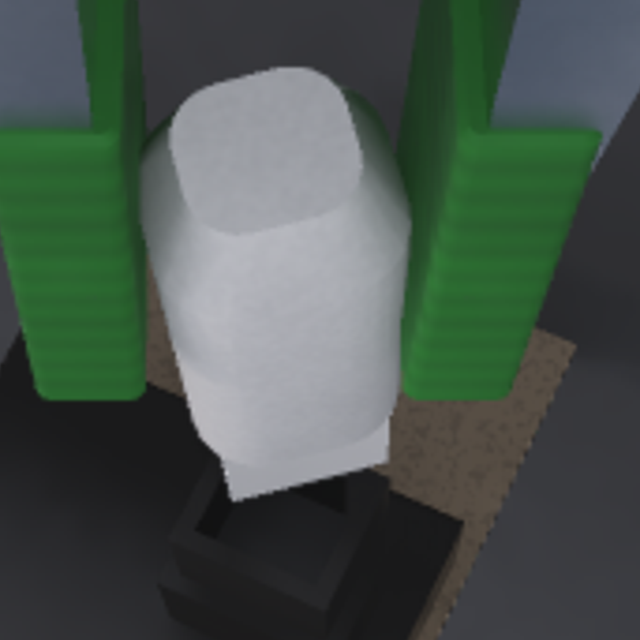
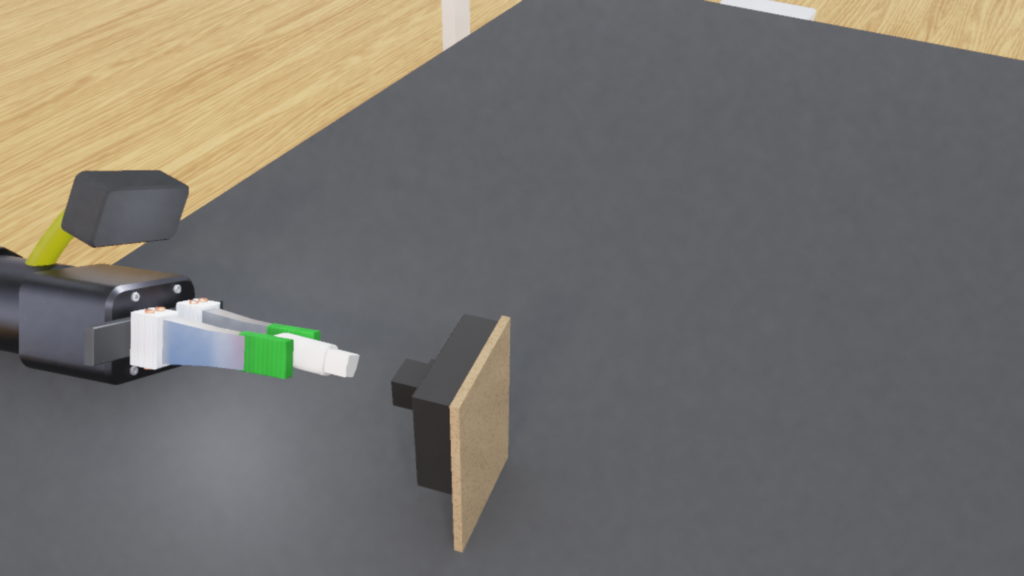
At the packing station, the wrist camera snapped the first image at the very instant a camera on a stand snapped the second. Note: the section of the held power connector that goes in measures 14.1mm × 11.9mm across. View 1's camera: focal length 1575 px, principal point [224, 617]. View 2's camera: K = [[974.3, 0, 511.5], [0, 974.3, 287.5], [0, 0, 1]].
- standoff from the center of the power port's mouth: 28.0 mm
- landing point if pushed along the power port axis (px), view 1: [299, 520]

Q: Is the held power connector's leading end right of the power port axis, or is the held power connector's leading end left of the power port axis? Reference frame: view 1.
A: right
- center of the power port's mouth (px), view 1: [279, 508]
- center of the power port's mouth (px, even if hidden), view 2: [399, 381]
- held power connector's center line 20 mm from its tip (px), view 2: [317, 357]
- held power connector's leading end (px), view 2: [351, 366]

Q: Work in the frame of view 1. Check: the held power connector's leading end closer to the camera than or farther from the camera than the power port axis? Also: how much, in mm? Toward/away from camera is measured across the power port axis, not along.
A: 1.5 mm closer

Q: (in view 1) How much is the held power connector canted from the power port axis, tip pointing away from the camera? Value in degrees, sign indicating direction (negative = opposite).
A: 1
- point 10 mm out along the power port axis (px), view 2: [381, 377]
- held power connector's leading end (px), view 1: [293, 421]
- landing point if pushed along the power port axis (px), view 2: [401, 378]

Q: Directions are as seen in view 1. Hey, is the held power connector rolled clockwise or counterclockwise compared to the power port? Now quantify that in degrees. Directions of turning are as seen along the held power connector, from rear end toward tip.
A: 40 deg counterclockwise
